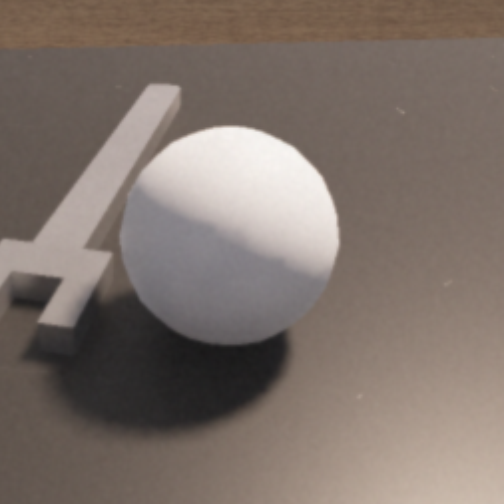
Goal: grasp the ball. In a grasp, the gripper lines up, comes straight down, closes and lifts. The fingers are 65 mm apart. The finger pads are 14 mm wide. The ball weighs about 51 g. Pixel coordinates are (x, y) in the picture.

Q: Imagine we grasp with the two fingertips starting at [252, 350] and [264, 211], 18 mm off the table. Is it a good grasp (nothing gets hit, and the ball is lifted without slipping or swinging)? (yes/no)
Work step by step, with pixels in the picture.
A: Way in: clear.
The fingers overlap it by 37 mm from their tips.
Width at the pads: 53 mm
Once gripped, the pads press on it about 10° from head-on.
Weight: about 51 g
Center of mass: [227, 236], 9 mm horizontally from the middle of where it's gripped
The pads can hold that.
Answer: yes
